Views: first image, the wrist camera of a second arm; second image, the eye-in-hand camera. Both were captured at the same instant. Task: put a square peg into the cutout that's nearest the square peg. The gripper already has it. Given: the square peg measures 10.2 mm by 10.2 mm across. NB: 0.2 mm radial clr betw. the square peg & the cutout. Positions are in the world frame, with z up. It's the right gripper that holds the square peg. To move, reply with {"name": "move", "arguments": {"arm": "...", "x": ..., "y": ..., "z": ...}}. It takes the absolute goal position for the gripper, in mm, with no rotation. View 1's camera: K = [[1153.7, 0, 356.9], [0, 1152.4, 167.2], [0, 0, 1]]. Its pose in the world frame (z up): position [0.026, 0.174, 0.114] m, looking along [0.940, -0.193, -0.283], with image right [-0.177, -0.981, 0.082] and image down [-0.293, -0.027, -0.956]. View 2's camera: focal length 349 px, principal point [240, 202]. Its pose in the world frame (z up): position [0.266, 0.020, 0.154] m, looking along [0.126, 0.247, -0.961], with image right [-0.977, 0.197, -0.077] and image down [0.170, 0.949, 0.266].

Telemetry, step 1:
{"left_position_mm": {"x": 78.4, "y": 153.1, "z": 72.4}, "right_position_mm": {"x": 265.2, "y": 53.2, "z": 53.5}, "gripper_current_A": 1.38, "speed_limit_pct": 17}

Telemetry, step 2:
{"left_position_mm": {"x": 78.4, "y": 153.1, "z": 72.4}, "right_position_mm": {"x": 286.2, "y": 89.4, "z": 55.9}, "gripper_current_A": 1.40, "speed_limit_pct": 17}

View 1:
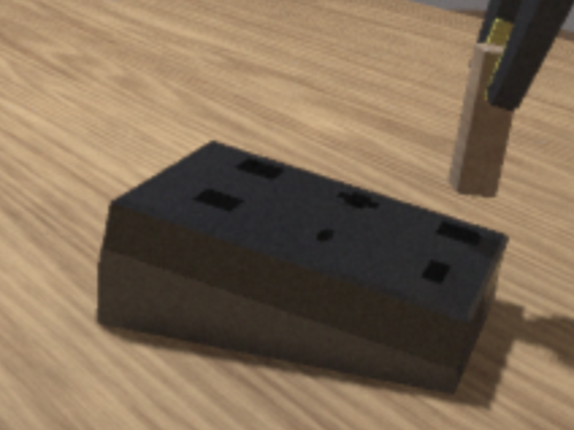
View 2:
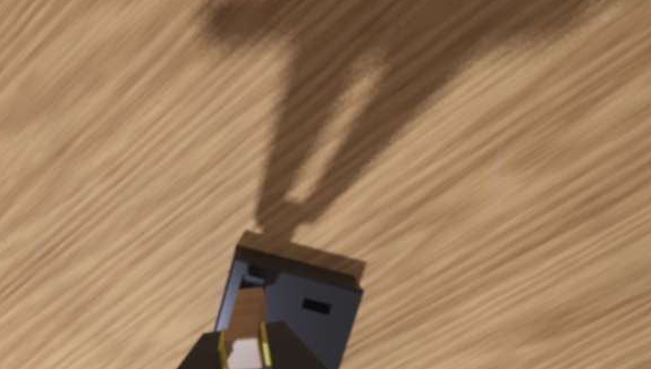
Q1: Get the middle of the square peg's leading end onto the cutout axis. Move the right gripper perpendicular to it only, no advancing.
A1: {"name": "move", "arguments": {"arm": "right", "x": 286.4, "y": 89.4, "z": 55.9}}

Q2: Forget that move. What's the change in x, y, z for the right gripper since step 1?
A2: {"x": 21.0, "y": 36.2, "z": 2.4}

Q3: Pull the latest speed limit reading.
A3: 17%

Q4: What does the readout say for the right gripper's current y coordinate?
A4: 89.4 mm
